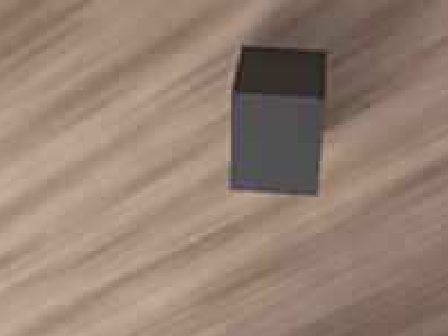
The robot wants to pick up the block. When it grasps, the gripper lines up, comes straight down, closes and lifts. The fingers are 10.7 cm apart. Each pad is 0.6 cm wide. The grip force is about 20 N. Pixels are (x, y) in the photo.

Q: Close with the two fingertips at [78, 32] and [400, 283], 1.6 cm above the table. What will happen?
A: A finger catches its edge, and pushes it aside.
